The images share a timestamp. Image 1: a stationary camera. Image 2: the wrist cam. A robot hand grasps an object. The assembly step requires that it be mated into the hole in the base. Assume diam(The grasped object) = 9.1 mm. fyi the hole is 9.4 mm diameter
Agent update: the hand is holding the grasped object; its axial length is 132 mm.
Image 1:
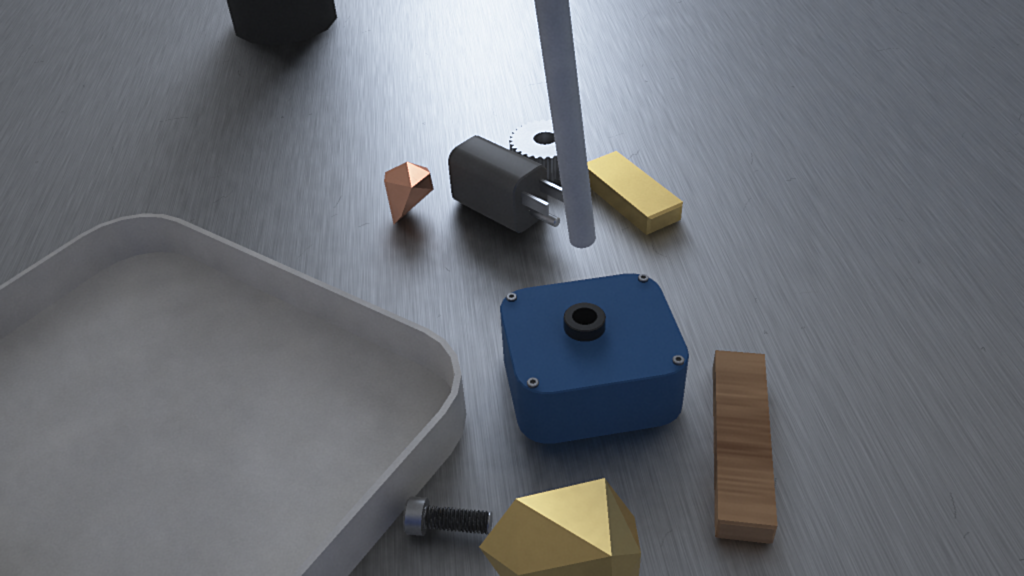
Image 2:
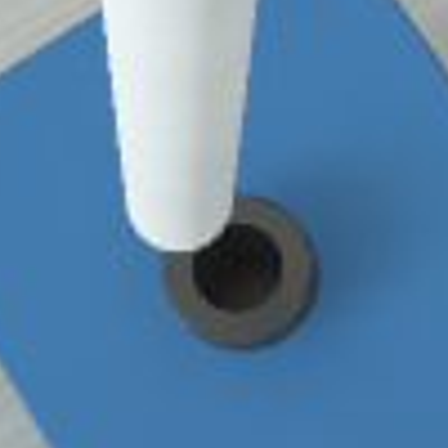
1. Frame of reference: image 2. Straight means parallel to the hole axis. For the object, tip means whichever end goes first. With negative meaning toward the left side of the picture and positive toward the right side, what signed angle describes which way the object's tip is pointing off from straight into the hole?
-10°

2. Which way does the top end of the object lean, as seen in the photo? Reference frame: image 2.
Right

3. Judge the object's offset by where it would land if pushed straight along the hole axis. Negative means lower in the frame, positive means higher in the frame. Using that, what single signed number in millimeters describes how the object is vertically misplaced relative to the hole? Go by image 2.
-1.1 mm

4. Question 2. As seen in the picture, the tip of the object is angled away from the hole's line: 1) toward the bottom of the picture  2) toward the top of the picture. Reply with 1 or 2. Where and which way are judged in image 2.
2
